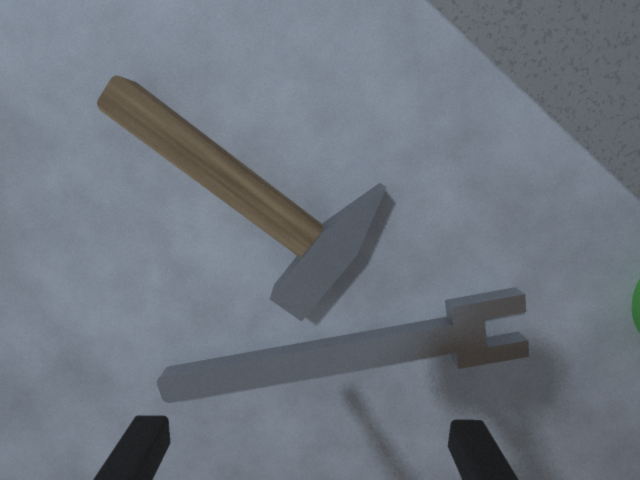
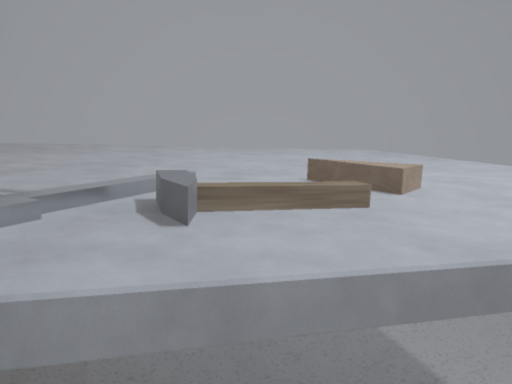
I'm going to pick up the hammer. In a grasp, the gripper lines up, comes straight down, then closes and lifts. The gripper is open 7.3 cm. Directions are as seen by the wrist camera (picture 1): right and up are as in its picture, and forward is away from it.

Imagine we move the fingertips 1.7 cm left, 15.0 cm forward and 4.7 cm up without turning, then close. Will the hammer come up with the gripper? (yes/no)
no
